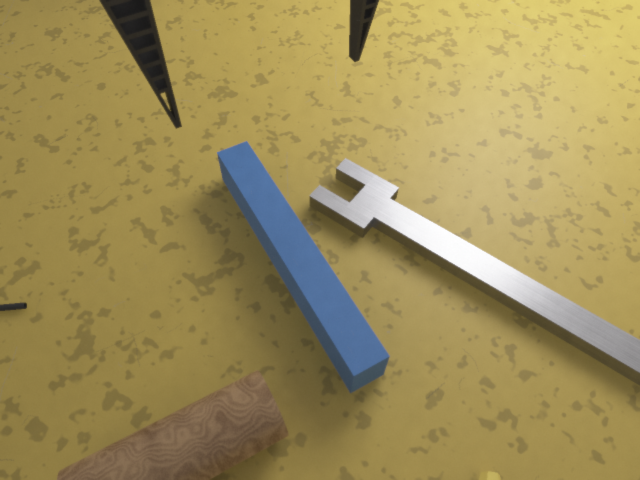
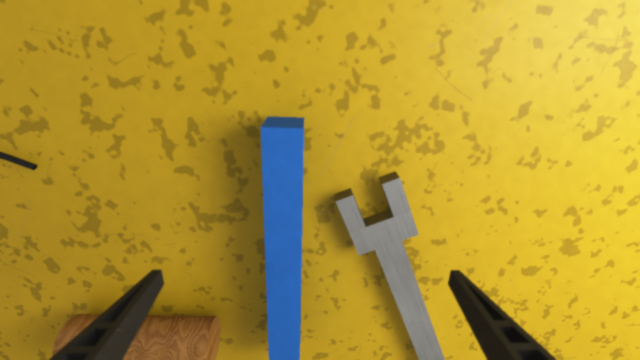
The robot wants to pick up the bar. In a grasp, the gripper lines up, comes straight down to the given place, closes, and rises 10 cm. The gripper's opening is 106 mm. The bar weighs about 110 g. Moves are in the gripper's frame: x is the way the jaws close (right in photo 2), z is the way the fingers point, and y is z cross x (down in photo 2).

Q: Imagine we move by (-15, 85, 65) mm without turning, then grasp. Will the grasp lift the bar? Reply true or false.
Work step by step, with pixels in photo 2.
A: Open fingertips: (204, 316) and (365, 316)
Their height above the table: 36 mm
Way in: clear.
Between the pads: nothing. They close 8 mm short of it.
Answer: false

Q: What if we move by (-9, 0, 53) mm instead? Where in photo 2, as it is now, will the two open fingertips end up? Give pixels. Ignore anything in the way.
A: (189, 209) and (393, 210)

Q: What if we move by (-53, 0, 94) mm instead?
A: (140, 178) and (308, 180)

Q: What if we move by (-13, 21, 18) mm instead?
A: (156, 288) and (396, 288)

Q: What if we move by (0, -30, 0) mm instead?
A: (148, 203) and (464, 206)

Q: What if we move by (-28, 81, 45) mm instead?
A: (170, 338) and (350, 337)

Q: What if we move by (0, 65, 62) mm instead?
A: (222, 295) and (391, 295)

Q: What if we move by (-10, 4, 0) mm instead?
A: (138, 285) and (422, 285)
